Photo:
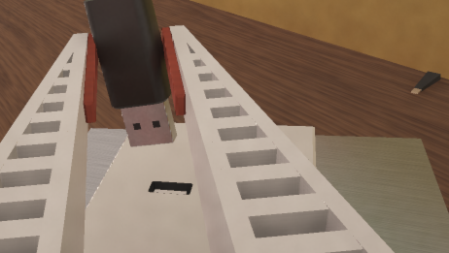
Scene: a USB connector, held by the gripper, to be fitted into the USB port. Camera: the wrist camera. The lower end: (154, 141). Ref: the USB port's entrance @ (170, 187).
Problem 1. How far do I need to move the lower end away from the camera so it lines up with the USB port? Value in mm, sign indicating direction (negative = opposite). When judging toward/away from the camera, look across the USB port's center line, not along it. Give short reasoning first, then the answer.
Lower end at (154, 141), USB port at (170, 187)
Gap along the axis ≈ 21.7 mm
Pushed straight in, it lands at (164, 207)
Its miss has a component of 19.0 px nearer to the camera
Scale that way ≈ 2.27 px/mm
Offset = 19.0 / 2.27 = 8.4 mm
=> 8.4

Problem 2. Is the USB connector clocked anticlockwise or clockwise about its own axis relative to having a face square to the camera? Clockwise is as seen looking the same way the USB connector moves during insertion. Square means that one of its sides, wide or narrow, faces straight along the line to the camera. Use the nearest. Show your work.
Across its lower end, its midline runs from (132, 143) to (175, 139)
Square to the camera, that would run from (131, 147) to (176, 135)
So it's rolled about 21° clockwise
=> Clockwise

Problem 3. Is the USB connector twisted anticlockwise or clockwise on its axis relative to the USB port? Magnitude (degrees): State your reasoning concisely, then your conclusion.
Across its lower end, its midline runs from (132, 143) to (175, 139)
Matched to the USB port, that would run from (133, 143) to (175, 139)
So it's rolled about 2° anticlockwise
=> 2° anticlockwise

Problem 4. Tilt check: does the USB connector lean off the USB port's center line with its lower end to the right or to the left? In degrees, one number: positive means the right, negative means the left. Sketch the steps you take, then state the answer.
Lower end at (154, 141)
30 mm back along its center line: (126, 32)
If it were straight, that would be at (137, 35)
The difference has a component of 10.7 px to the left
At about 4.07 px/mm, that's 10.7 / 4.07 = 2.6 mm
Its back end leans asin(2.6 / 30) = 5° that way, so its lower end points to the right
=> 5

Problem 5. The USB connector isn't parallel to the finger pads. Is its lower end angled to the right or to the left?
Right

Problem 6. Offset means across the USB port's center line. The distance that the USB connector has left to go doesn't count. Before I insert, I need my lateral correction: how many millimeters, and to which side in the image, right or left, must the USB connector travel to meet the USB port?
2.5 mm, right

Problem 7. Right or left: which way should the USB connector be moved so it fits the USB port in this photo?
right

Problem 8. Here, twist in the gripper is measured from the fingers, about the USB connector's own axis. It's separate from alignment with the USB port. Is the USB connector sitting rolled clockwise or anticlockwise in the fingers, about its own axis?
Clockwise

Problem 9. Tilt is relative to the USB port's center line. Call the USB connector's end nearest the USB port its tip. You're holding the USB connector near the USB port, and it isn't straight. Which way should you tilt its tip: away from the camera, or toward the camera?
away
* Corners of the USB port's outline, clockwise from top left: (152, 180), (193, 183), (189, 195), (147, 192)
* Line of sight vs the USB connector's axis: 67°
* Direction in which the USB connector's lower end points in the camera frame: [0.24, 0.95, 0.21]
